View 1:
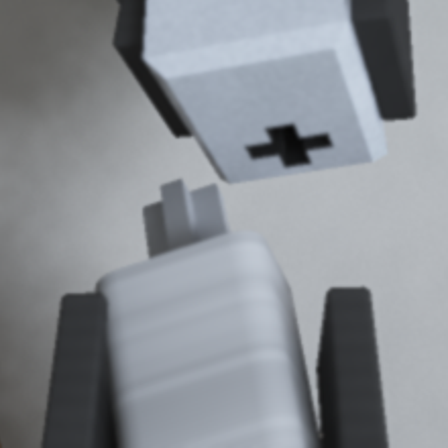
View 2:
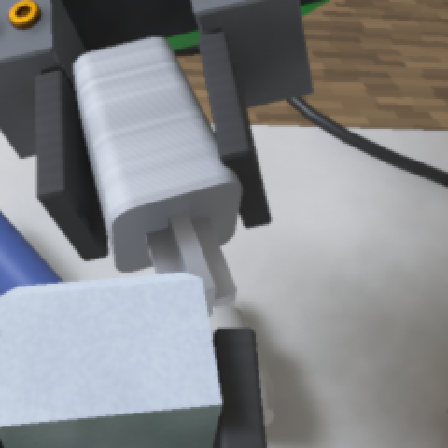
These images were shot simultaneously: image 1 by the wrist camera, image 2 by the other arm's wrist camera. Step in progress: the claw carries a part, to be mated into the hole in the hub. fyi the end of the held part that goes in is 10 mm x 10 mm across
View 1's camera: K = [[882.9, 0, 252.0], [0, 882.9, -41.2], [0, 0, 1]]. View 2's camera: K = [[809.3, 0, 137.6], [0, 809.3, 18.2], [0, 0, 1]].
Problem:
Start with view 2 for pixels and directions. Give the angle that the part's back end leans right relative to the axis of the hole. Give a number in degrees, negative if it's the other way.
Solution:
-11
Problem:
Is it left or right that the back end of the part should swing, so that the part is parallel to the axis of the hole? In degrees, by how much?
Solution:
11 deg right
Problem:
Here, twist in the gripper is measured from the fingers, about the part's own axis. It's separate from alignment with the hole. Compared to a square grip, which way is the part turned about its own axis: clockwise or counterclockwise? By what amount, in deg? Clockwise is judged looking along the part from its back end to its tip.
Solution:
14 deg counterclockwise
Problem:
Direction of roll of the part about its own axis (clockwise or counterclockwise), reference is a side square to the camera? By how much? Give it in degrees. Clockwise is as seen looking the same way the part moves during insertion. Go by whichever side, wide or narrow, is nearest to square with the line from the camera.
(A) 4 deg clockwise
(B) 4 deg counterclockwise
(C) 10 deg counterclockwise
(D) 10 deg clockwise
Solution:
C
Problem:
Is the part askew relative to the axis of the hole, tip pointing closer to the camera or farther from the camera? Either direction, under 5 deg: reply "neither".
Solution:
neither
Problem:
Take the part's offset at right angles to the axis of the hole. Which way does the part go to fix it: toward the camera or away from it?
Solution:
Toward the camera, 1.7 mm.
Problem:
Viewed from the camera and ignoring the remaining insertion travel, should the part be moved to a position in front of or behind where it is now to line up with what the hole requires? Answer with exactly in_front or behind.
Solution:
in_front
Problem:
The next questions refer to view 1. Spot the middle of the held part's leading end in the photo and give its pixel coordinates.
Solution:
(182, 200)
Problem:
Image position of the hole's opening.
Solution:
(289, 146)
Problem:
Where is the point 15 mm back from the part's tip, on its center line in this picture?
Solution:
(202, 312)
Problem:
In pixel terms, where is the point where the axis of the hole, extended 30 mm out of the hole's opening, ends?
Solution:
(306, 400)
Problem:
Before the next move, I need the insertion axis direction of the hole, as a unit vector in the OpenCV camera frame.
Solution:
[-0.03, -0.75, 0.66]
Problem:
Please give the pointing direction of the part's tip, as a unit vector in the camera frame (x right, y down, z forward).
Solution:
[-0.21, -0.67, 0.71]
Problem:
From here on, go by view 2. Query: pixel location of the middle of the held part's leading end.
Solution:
(204, 306)
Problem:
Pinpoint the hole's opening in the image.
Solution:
(104, 346)
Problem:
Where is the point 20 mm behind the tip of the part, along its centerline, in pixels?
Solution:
(161, 186)
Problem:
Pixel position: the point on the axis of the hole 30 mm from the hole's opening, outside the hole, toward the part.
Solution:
(92, 162)
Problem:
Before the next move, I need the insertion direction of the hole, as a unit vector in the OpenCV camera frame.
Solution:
[0.09, 0.71, -0.70]
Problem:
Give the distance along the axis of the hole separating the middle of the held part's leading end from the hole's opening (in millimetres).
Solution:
4.7
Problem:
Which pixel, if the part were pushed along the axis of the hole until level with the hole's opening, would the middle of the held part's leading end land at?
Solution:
(209, 339)
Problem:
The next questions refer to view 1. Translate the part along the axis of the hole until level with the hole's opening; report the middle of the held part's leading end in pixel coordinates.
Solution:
(183, 166)
